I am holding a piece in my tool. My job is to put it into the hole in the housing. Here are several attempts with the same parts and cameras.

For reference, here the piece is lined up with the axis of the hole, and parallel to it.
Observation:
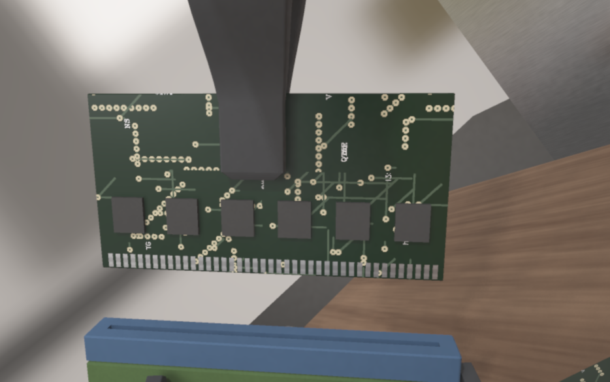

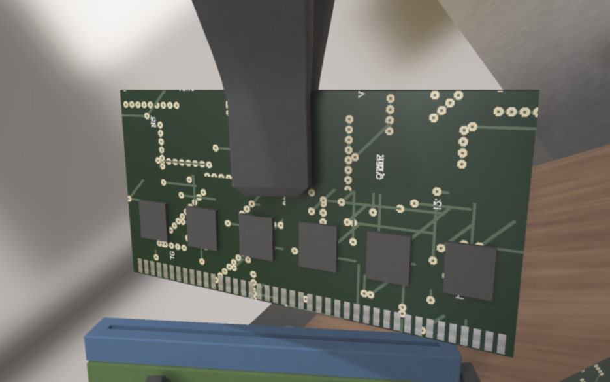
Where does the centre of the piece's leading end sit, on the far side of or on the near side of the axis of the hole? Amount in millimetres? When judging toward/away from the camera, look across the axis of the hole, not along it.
Near side, 20.9 mm
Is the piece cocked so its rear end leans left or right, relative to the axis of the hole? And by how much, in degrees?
0.0°
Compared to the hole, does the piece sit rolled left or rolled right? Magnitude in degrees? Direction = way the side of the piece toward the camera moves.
Left, 20.6°
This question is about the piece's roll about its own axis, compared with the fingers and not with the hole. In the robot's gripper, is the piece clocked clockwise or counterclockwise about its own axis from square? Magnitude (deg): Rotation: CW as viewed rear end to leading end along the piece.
Clockwise, 15.9°
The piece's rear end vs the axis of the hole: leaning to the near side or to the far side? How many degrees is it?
0.0°

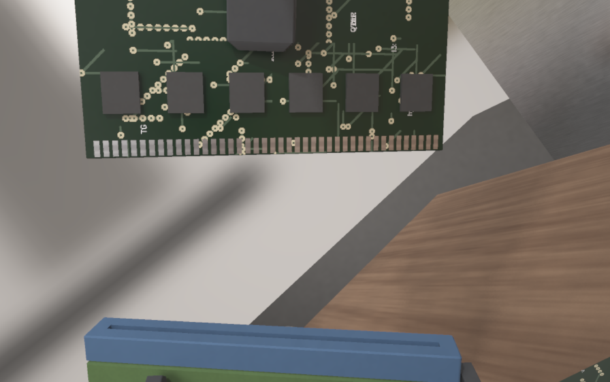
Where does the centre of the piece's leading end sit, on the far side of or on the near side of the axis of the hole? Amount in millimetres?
Far side, 1.2 mm
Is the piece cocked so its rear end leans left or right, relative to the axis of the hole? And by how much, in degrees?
0.0°
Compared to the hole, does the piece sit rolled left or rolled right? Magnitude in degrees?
Right, 16.8°
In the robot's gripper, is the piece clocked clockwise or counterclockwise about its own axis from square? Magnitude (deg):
Counterclockwise, 17.1°
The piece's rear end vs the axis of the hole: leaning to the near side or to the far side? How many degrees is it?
Far side, 2.5°

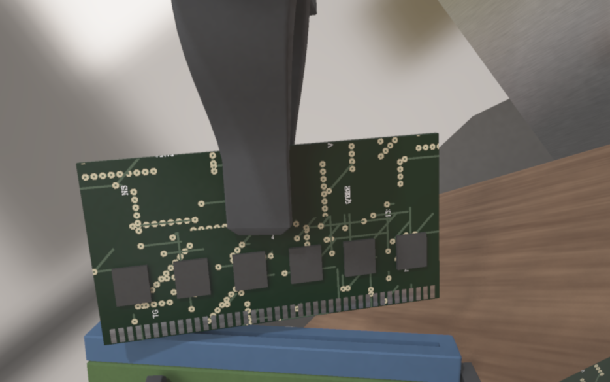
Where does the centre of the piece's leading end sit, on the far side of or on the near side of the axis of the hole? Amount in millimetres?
Near side, 0.8 mm
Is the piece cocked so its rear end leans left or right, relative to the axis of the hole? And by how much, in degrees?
Left, 3.4°
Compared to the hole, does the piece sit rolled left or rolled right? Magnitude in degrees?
Right, 16.4°
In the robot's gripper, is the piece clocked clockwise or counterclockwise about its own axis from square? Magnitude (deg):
Counterclockwise, 16.4°
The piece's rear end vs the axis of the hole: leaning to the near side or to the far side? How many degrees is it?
Far side, 0.5°

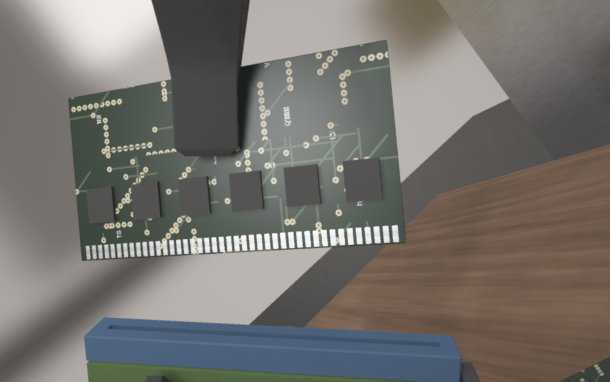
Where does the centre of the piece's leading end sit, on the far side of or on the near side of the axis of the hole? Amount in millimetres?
Near side, 1.2 mm
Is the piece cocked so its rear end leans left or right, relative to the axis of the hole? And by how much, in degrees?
Left, 3.7°
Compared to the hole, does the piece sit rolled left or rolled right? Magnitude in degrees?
Left, 10.9°
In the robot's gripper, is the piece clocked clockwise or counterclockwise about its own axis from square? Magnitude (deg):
Clockwise, 21.1°
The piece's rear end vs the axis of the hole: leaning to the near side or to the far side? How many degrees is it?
Far side, 13.2°
